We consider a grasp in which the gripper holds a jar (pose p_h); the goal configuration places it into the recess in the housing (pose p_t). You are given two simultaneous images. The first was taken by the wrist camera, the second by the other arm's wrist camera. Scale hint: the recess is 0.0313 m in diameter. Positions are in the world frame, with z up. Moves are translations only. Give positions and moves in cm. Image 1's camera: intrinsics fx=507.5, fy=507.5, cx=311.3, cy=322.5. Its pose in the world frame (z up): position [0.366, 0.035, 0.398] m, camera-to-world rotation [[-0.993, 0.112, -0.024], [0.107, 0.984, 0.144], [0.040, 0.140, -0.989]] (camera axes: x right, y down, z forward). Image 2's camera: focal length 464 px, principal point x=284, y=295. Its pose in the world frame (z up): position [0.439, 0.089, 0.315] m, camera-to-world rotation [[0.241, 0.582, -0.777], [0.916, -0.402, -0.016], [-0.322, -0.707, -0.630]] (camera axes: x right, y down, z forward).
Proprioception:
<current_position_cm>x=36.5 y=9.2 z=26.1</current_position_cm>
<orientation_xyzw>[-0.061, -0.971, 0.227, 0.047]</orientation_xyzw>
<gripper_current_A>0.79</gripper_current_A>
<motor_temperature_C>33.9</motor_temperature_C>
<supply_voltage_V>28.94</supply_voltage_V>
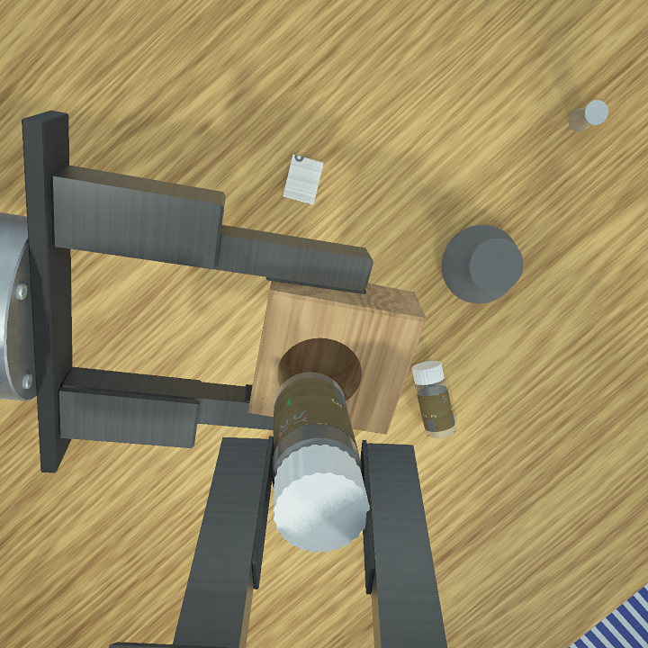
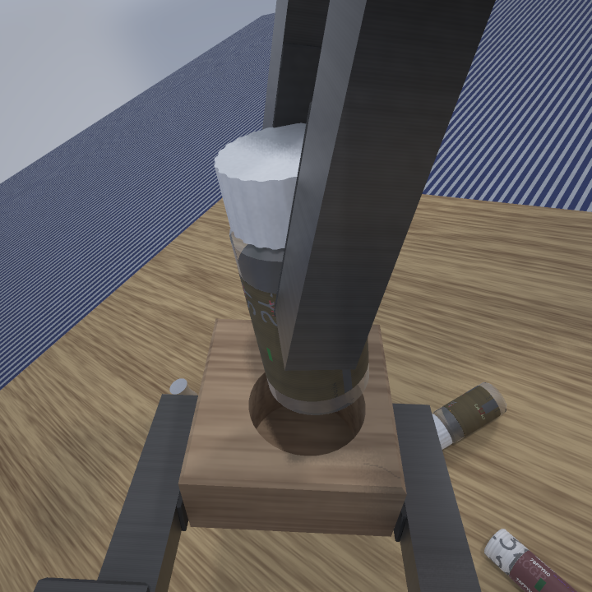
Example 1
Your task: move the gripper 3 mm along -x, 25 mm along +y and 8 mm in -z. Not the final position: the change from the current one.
x=-0.3 y=2.5 z=-0.8
